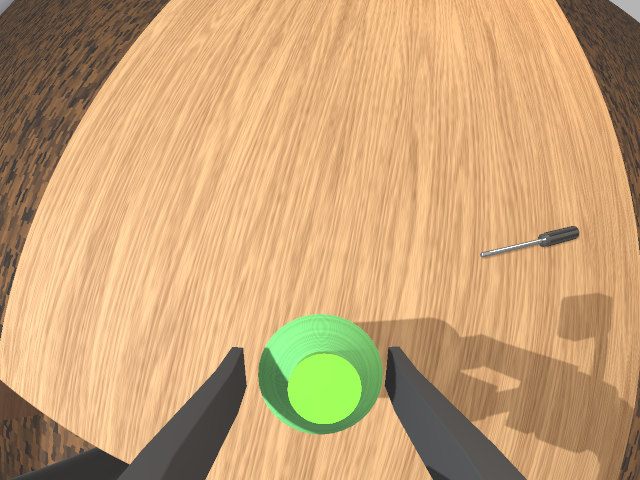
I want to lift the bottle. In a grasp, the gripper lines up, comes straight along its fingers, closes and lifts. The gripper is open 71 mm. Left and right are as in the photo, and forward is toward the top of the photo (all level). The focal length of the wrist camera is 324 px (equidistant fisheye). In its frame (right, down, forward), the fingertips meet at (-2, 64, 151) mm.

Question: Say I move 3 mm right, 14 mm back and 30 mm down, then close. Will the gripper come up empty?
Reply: No.
